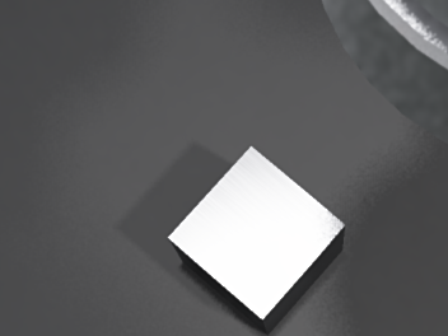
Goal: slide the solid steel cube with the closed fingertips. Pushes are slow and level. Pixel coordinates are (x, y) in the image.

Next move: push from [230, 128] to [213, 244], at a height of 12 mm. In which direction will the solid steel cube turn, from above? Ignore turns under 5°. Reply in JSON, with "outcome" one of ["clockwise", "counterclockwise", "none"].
{"outcome": "counterclockwise"}
